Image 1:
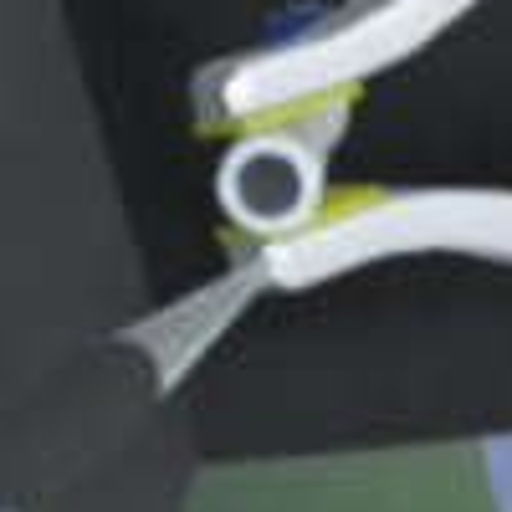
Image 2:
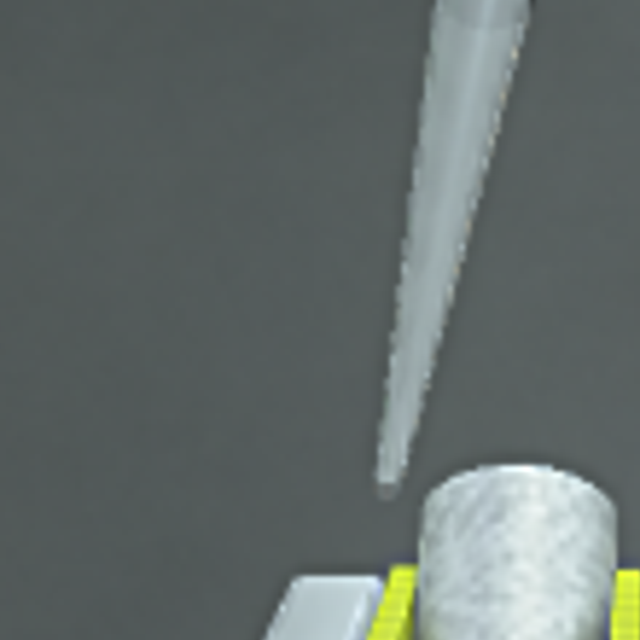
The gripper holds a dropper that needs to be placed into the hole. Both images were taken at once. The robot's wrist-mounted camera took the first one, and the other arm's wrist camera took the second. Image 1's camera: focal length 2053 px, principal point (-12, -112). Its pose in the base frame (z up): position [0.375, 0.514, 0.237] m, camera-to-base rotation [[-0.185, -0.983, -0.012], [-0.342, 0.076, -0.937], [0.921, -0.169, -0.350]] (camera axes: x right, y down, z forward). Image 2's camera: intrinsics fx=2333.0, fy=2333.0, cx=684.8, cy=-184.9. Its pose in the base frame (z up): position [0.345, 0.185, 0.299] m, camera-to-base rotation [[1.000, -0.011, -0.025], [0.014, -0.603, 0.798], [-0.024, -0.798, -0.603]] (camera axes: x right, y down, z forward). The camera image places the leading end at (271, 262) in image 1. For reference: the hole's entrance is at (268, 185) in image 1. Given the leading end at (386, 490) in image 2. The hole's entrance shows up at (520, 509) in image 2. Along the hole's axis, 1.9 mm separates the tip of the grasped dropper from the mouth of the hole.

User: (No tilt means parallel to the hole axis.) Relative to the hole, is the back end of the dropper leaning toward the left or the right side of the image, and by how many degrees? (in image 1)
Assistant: Toward the left side, 13.0 degrees
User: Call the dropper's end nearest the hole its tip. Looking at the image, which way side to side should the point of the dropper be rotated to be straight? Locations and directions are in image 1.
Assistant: Left
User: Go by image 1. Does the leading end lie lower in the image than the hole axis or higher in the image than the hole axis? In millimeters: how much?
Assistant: 8.9 mm lower
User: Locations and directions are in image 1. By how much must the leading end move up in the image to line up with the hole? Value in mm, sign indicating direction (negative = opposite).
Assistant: 8.9
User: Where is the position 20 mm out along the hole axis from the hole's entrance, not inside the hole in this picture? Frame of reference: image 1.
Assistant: (258, 219)
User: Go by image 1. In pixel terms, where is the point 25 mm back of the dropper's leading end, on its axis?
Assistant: (206, 312)
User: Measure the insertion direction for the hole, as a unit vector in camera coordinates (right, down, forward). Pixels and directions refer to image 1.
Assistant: [0.19, -0.05, 0.98]
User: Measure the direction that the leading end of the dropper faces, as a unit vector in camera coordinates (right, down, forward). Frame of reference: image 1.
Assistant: [0.40, -0.05, 0.91]
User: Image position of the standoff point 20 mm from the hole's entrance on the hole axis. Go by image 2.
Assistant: (537, 239)
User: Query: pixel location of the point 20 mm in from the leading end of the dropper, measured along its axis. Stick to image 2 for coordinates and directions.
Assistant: (430, 267)
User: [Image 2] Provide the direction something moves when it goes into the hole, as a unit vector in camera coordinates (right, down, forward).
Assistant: [-0.01, 0.72, -0.69]
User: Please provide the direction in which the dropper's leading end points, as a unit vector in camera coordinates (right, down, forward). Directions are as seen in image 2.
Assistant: [-0.05, 0.55, -0.83]
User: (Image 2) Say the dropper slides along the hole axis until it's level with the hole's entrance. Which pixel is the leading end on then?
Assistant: (383, 519)
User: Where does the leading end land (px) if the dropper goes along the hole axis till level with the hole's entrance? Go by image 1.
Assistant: (272, 258)
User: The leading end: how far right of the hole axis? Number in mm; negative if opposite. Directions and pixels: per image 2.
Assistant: -8.6
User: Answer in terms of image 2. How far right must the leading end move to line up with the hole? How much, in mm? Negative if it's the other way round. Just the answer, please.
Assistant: 8.6
